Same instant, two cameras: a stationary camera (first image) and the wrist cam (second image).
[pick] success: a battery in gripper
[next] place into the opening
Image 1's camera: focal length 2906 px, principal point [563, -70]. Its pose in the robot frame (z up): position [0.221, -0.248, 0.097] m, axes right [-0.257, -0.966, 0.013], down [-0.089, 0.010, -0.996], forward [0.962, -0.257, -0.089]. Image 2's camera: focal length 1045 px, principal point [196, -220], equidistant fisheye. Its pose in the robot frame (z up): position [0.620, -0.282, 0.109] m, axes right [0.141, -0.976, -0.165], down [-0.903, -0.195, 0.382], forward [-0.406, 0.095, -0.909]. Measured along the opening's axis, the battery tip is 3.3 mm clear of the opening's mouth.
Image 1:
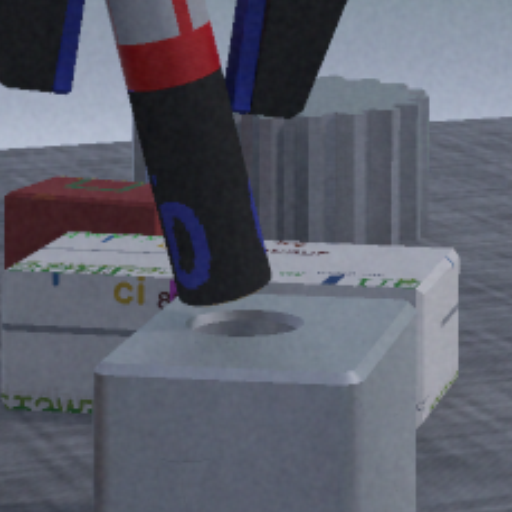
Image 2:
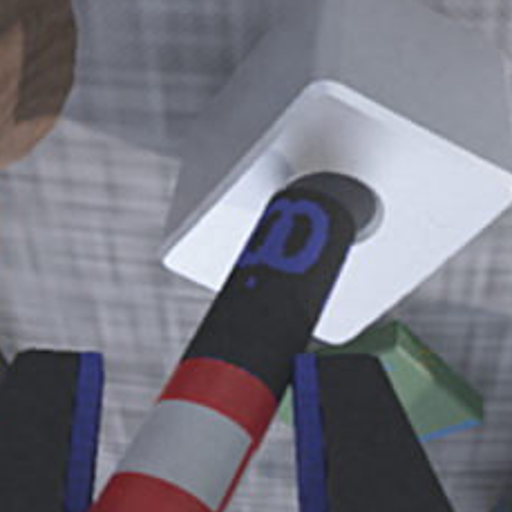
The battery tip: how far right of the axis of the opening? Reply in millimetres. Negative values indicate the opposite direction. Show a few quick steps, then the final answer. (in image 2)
Tip at [312, 219], opening at [326, 211]
Gap along the axis ≈ 3.3 mm
Pushed straight in, it lands at [314, 198]
Its miss has a component of 13.3 px left
Scale that way ≈ 8.91 px/mm
Offset = 13.3 / 8.91 = 1.5 mm
Answer: -1.5
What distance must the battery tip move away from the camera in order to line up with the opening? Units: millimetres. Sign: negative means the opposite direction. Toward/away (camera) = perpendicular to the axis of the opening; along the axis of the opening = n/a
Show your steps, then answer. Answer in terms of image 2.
Image 2: tip at [312, 219], opening at [326, 211]
Image 1: tip at [226, 290], opening at [244, 323]
Let g be the gap along the axis, d the offset away from image 2's camera, and s the offset to the right in image 2
s ≈ -1.5 mm
In image 2 it looks 1.0 mm out along the axis: 0.72 g + 0.69 d + 0.01 s = 1.0
In image 1 it looks 3.6 mm out along the axis: 0.98 g - 0.21 d + 0.06 s = 3.6
Solving: g = 3.3 mm, d = -2.0 mm
Answer: 2.0
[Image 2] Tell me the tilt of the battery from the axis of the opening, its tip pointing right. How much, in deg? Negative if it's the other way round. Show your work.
Tip at [312, 219]
30 mm back along its center line: [202, 434]
If it were straight, that would be at [282, 450]
The difference has a component of 82.5 px left
At about 11.18 px/mm, that's 82.5 / 11.18 = 7.4 mm
Its back end leans asin(7.4 / 30) = 14° that way, so its tip points right
Answer: 14
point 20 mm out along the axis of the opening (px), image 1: [245, 142]
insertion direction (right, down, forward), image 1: [-0.01, 1.00, 0.09]
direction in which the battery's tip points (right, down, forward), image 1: [0.21, 0.96, 0.20]
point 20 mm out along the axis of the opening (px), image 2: [311, 351]
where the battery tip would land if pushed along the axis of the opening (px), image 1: [226, 320]
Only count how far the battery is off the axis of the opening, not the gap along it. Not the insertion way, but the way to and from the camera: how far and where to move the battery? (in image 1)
1.6 mm closer to the camera
